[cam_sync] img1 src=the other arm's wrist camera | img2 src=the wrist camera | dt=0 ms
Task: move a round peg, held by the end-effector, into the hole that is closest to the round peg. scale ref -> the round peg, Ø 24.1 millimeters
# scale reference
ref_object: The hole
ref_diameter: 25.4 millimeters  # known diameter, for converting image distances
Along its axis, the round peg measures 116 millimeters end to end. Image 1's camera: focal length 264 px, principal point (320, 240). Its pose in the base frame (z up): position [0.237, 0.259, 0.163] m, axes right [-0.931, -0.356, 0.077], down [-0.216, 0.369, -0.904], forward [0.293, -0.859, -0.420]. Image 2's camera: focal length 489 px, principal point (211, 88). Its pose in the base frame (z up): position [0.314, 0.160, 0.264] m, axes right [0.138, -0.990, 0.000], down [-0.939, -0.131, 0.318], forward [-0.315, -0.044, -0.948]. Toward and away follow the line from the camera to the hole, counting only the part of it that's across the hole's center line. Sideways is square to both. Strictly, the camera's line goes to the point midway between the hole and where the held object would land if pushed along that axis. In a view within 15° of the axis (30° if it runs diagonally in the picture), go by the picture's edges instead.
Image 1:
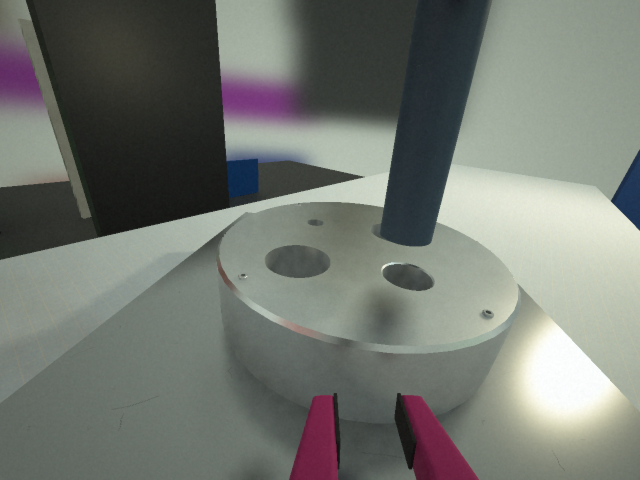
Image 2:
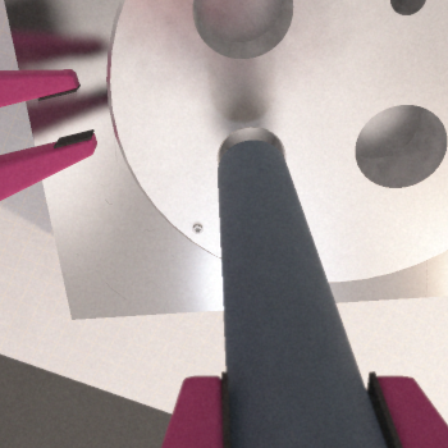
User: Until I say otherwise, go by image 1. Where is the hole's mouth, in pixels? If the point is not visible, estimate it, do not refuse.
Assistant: (407, 275)
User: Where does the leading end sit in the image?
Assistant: (405, 235)
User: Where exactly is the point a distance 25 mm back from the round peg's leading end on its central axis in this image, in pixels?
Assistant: (415, 183)
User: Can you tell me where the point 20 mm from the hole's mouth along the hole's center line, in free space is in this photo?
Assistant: (416, 240)
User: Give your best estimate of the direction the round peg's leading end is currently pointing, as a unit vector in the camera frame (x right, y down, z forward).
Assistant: [-0.06, 0.91, 0.41]
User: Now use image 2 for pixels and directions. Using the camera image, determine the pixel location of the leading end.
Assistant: (252, 172)
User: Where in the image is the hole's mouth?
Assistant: (251, 158)
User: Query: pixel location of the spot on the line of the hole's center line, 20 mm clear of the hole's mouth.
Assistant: (256, 184)
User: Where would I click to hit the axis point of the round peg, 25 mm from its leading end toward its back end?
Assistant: (260, 211)
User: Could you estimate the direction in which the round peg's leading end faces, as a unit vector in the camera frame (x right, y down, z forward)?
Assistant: [-0.01, -0.30, 0.96]
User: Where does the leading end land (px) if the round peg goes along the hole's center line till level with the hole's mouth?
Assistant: (247, 144)
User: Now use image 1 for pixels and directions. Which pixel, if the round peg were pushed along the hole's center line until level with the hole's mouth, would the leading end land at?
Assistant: (396, 274)
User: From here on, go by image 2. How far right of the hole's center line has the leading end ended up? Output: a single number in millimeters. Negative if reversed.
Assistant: -1
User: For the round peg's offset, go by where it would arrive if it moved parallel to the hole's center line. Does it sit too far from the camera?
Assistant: No.
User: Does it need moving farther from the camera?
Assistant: Yes.
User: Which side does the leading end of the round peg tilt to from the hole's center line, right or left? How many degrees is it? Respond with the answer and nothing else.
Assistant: 1° left
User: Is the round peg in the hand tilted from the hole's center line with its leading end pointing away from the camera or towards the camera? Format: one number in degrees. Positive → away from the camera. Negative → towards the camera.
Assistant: 1
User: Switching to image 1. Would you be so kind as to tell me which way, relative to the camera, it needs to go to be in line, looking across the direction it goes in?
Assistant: Away from the camera
